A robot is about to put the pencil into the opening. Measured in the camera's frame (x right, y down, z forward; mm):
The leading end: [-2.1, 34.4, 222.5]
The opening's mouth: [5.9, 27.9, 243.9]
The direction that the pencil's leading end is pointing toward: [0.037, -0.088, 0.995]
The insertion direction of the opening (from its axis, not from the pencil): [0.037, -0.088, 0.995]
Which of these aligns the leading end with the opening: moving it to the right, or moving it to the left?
right
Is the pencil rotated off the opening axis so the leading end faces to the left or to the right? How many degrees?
0 deg
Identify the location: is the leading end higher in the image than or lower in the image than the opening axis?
lower
